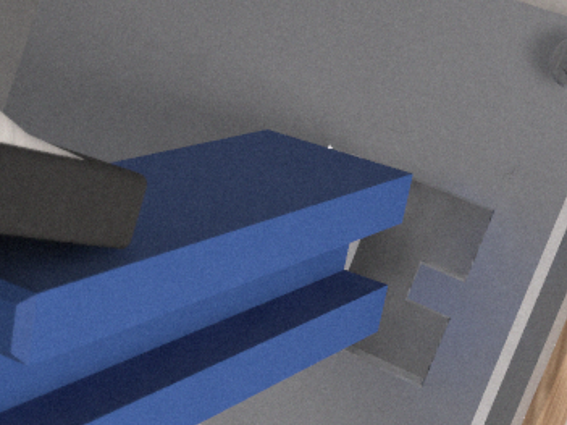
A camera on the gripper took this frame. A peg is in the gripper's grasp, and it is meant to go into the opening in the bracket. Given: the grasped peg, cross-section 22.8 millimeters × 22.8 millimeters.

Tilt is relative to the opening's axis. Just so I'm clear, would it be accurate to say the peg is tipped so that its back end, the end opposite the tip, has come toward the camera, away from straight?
No

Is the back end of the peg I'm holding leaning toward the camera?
No.

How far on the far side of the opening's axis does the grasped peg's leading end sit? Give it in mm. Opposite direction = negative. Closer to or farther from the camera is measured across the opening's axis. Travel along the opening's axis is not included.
6.4

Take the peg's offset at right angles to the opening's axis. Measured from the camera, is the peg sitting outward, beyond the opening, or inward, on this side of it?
Outward

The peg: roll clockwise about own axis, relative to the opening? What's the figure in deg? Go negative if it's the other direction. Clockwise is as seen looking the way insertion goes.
-4.2

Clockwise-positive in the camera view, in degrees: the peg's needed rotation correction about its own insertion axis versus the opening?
4.2°
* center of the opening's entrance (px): [374, 264]
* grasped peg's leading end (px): [326, 228]
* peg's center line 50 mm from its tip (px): [120, 301]
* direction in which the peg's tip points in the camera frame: [0.51, -0.24, 0.83]
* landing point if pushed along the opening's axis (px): [338, 231]
